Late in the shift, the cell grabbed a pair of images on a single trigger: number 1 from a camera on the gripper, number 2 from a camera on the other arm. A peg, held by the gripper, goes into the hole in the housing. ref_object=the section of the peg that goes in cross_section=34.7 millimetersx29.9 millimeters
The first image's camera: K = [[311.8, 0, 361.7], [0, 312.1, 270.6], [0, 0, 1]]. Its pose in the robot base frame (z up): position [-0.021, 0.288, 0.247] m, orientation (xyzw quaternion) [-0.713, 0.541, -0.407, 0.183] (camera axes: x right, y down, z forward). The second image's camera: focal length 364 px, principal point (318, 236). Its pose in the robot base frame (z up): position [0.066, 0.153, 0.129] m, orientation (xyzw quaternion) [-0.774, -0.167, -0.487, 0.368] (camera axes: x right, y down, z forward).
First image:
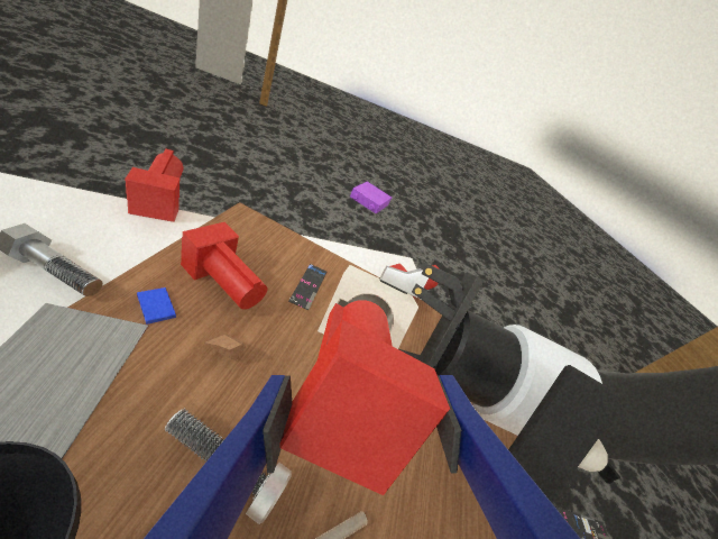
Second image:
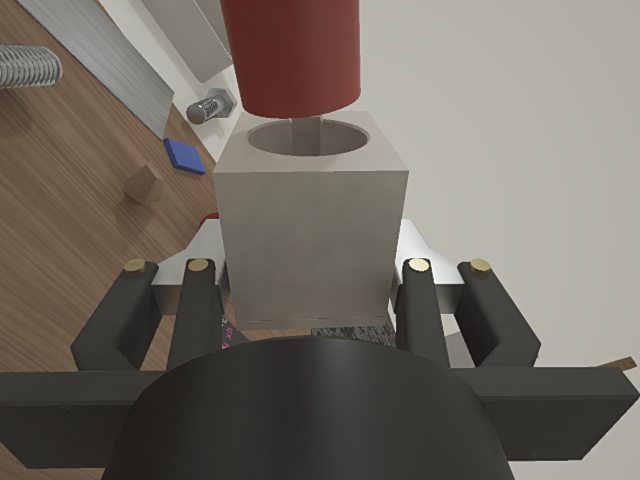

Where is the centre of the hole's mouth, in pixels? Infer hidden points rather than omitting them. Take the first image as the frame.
(367, 319)

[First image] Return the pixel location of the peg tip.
(362, 324)

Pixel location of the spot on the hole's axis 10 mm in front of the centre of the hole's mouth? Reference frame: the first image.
(367, 324)

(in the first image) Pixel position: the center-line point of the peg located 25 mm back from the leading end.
(362, 345)

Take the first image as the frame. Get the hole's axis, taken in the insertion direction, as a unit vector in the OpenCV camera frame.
[0.04, -0.13, 0.99]

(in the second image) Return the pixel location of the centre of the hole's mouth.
(308, 134)

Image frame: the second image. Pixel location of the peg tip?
(301, 96)

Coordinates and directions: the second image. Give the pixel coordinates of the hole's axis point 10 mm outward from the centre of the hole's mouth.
(307, 94)

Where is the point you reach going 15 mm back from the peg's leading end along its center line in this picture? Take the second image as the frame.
(293, 29)

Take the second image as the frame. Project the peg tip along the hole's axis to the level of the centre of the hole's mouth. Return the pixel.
(301, 132)

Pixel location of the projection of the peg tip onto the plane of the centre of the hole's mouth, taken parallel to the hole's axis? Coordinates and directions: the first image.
(362, 320)

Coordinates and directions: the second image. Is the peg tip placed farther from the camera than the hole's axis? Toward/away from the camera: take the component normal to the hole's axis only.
Yes

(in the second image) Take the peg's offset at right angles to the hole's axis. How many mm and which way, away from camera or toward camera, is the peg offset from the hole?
2.3 mm away from the camera.

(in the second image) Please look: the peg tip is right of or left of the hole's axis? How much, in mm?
1.7 mm left

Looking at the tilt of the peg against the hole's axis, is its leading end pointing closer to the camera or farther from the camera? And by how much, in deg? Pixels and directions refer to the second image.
6° farther

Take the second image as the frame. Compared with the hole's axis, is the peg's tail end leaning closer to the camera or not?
Yes

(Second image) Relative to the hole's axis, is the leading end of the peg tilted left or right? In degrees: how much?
6° right

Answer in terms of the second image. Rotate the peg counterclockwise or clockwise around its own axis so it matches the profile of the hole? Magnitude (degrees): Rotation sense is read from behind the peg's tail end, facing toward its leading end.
6° counterclockwise

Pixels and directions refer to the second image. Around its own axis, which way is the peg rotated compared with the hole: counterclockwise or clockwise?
Clockwise

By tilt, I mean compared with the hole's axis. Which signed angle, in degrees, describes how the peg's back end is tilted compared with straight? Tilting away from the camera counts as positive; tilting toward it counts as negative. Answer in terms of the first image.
+7°

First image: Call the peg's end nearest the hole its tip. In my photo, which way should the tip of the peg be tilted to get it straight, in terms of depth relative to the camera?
Away from the camera

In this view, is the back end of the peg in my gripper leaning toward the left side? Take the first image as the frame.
No

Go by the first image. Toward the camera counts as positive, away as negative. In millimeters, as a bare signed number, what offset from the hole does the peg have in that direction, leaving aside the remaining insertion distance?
-0.8

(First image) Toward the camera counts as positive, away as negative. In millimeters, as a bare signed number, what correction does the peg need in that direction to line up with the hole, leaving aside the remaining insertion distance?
0.8
